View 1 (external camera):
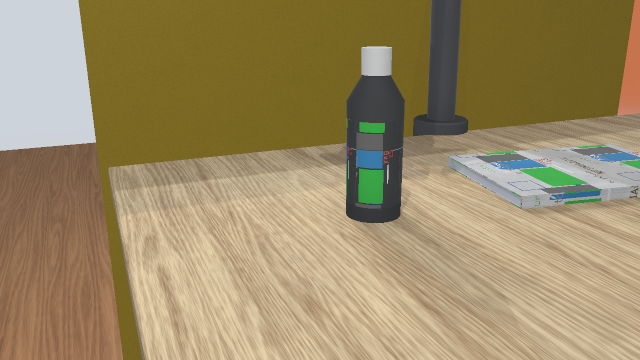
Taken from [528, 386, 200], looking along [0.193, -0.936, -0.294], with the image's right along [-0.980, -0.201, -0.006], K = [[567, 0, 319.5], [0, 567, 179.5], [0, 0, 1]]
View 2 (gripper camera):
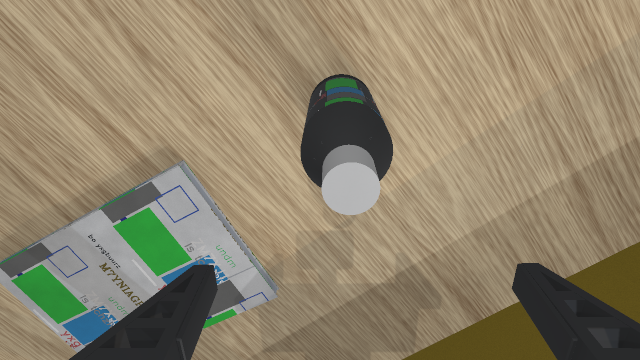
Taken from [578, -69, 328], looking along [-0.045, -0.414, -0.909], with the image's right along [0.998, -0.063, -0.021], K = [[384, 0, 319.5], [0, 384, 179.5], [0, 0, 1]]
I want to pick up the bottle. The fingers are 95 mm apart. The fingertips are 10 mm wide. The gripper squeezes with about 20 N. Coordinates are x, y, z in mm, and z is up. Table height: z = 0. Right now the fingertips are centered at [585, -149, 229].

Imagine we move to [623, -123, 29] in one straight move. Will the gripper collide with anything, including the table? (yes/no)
yes
